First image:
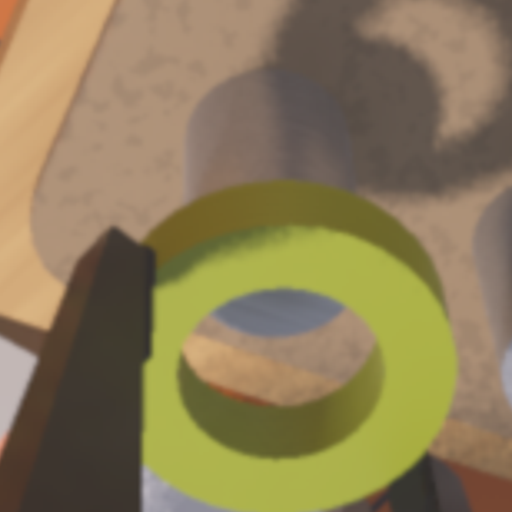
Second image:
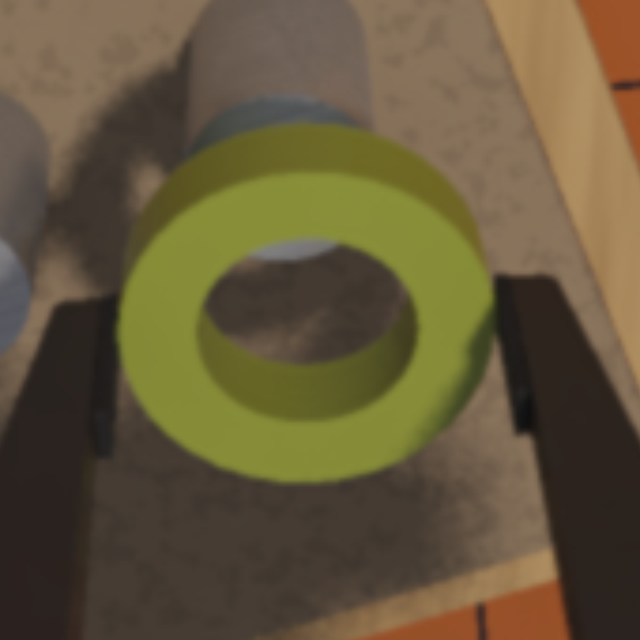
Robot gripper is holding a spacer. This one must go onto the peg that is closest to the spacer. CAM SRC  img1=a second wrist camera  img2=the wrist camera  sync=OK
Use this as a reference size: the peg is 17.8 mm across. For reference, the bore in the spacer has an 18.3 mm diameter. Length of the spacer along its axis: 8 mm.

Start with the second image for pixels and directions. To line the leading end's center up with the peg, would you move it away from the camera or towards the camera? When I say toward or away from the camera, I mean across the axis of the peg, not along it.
Towards

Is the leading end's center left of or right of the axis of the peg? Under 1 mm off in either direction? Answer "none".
Right
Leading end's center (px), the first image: (278, 324)
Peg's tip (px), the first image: (276, 262)
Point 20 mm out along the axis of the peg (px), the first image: (285, 387)
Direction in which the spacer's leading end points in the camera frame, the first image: [-0.03, -0.42, 0.91]
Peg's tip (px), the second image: (281, 178)
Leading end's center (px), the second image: (304, 277)
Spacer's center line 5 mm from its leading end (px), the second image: (306, 312)
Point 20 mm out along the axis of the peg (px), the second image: (284, 311)
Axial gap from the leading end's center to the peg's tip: 13 mm
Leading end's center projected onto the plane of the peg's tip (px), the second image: (301, 189)
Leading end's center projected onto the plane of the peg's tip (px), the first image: (271, 243)
